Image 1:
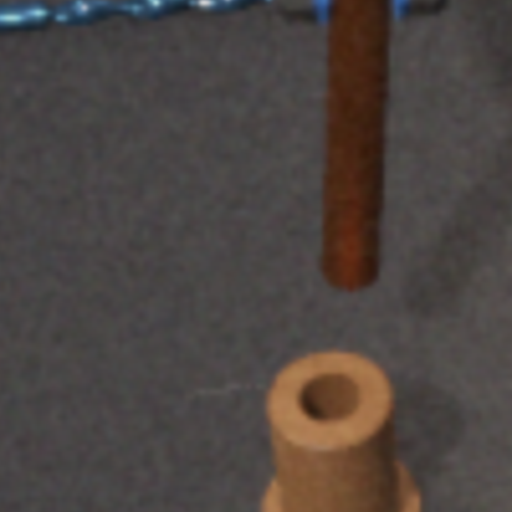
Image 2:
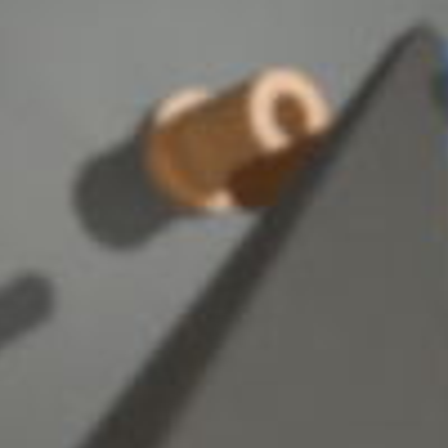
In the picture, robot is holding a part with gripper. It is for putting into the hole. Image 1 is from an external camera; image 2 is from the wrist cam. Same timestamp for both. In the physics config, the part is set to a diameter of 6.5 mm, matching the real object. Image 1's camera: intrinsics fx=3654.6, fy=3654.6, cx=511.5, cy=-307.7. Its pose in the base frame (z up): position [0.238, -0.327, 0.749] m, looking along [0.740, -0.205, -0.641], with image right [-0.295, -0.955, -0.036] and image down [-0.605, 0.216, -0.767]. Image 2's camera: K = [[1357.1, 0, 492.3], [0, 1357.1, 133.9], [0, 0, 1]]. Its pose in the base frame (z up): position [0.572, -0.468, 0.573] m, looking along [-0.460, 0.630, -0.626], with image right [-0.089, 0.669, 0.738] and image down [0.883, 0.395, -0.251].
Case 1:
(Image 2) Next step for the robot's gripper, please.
Swing the part's rear end 3° down in the image and 5° farther from the camera, pivoting on its tip. Move the part 7.0 mm up in the image and 14.1 mm farther from the camera. Then guide it straight in.
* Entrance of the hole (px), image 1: (329, 397)
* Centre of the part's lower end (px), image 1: (350, 269)
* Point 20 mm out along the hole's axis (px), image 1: (316, 274)
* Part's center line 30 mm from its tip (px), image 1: (358, 68)
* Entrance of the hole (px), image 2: (290, 115)
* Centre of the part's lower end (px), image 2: (247, 189)
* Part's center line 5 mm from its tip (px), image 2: (269, 179)
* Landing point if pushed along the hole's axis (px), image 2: (233, 194)
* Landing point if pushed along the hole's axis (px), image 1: (352, 286)
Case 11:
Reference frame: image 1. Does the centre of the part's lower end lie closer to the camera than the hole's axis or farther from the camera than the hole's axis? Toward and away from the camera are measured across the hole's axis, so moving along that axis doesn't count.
Farther
